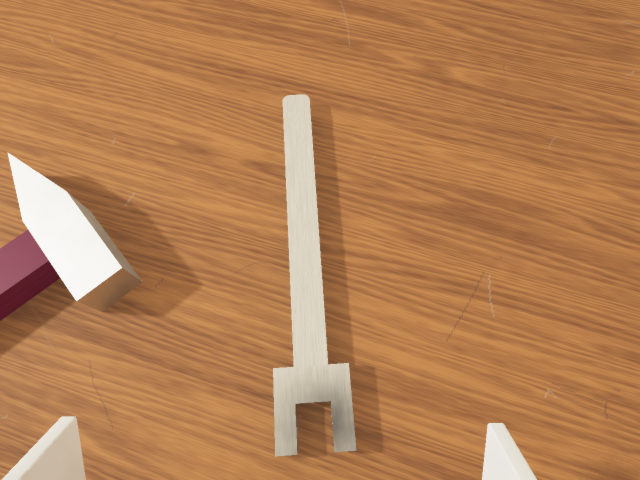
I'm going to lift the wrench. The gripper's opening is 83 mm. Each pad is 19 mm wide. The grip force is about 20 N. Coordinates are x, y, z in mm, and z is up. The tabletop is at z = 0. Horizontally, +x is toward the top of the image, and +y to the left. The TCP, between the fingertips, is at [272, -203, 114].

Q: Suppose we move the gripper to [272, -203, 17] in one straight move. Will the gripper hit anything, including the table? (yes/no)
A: no
